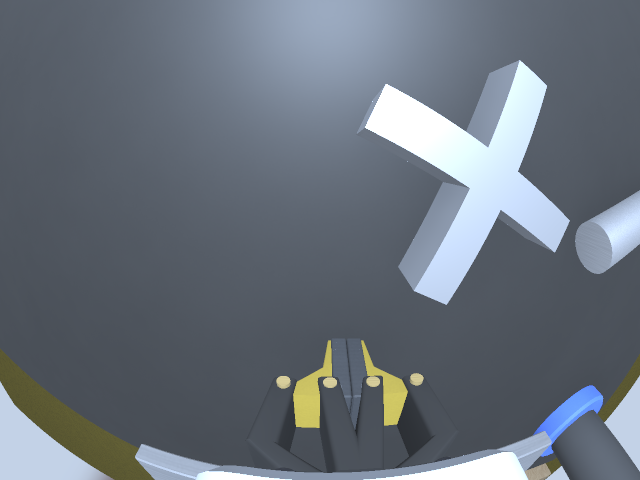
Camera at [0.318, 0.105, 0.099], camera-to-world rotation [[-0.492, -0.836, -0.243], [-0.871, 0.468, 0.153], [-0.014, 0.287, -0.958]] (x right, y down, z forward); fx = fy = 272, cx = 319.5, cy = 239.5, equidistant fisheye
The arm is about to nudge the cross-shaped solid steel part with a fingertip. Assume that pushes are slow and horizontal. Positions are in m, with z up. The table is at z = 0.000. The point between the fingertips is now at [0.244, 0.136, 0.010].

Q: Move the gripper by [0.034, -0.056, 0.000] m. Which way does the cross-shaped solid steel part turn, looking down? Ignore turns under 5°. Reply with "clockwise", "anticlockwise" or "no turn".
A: no turn
